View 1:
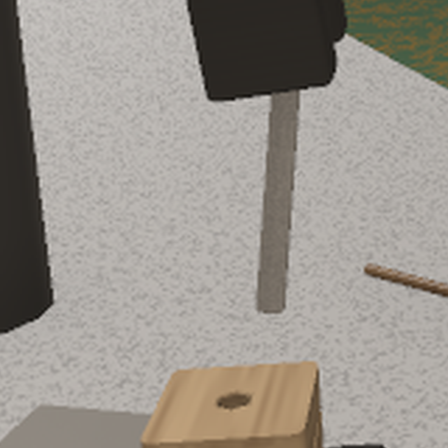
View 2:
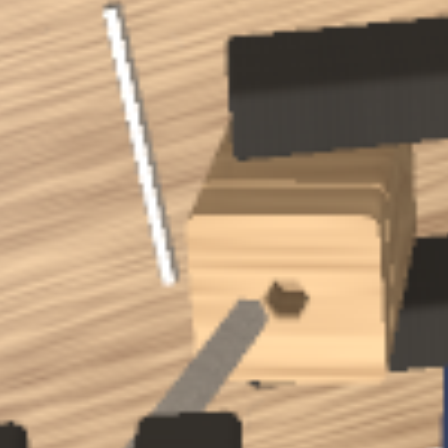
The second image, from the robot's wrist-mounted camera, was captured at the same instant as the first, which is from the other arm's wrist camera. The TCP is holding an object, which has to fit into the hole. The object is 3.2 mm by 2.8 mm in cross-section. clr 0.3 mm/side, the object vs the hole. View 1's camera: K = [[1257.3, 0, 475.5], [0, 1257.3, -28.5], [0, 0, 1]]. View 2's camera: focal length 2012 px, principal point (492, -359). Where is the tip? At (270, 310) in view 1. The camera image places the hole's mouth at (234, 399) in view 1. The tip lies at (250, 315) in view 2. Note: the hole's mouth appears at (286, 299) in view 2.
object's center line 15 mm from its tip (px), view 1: (280, 163)
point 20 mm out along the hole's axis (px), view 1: (219, 210)
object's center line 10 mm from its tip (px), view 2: (206, 374)
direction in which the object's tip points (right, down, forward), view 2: [0.22, -0.12, 0.97]
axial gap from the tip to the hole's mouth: 8.8 mm
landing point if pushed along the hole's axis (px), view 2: (270, 256)
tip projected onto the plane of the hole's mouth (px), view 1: (276, 392)
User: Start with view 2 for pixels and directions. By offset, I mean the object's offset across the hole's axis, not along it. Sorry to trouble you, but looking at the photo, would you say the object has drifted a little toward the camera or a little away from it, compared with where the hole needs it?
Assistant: toward
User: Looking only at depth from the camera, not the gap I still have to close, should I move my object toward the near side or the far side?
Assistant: Toward the far side.
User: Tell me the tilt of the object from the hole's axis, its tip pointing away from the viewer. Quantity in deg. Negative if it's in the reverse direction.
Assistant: +4
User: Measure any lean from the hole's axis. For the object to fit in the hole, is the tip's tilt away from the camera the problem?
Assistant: Yes
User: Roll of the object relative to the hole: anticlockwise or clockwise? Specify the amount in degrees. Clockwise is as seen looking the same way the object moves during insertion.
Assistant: Can't tell exactly from this view: probably between 10° clockwise and 18° anticlockwise. A closer look or another angle would help.
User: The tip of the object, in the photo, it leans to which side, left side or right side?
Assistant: right
